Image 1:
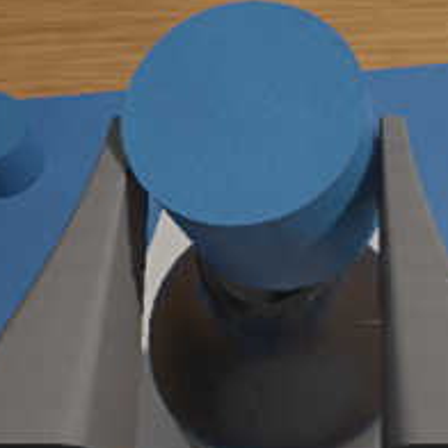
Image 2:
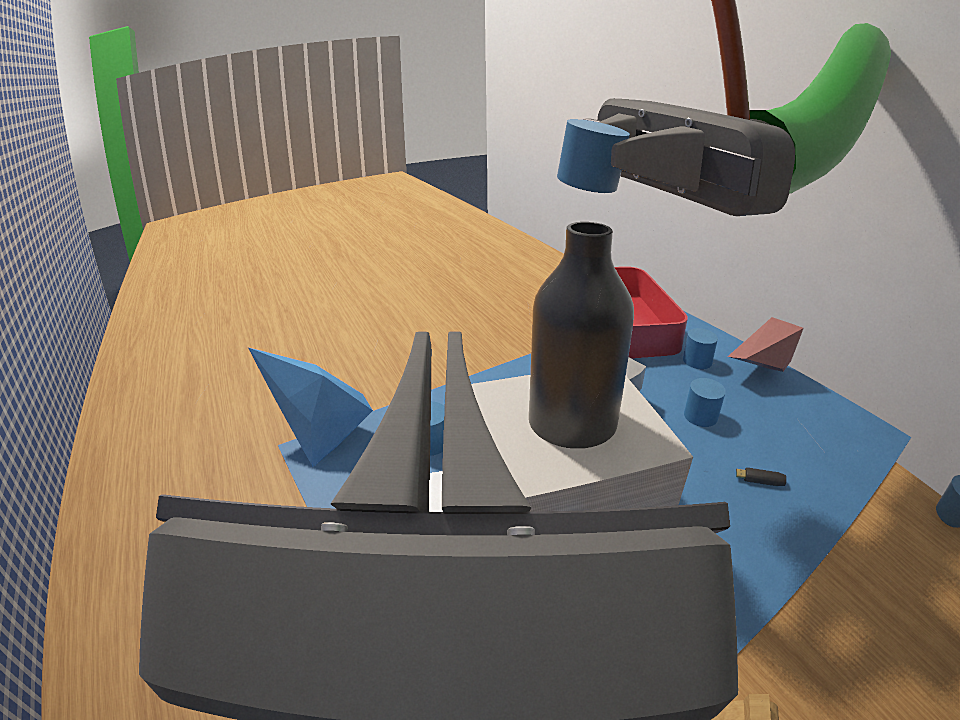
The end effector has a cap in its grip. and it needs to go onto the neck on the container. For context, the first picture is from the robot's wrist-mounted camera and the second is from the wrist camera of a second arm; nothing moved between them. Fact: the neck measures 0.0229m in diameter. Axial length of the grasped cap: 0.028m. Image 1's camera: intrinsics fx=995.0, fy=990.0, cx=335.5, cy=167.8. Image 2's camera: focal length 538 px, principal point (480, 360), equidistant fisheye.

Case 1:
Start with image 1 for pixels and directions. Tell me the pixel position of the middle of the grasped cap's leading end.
(284, 191)
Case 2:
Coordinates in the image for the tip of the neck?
(265, 249)
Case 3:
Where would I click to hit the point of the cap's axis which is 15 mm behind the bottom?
(263, 150)
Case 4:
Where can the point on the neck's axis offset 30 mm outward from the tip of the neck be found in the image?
(251, 165)
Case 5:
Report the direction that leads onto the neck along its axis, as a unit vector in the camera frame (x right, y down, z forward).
[0.00, 0.46, 0.89]
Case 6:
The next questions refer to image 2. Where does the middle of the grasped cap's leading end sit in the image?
(587, 182)
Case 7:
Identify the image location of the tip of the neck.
(589, 228)
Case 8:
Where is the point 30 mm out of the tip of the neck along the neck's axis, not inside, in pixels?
(593, 168)
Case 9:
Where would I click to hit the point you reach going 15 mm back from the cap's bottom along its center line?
(593, 153)
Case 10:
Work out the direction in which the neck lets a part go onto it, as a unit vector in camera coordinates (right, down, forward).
[0.02, 0.85, 0.53]
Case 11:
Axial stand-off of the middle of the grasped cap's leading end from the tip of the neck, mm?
22 mm
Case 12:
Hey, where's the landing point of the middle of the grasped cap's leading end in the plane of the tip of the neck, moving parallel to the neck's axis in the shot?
(584, 225)
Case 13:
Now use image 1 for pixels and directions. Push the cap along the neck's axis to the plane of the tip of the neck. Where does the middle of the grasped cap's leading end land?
(290, 250)
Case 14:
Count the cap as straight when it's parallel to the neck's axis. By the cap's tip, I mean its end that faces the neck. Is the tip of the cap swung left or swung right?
It's swung right.
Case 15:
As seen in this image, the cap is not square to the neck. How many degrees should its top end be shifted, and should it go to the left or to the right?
8 degrees, to the right
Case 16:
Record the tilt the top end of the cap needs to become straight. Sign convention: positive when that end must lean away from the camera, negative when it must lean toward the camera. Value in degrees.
4°
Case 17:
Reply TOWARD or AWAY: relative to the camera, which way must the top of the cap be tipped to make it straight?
AWAY
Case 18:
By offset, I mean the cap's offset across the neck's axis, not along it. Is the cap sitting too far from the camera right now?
No
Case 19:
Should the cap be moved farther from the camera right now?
Yes
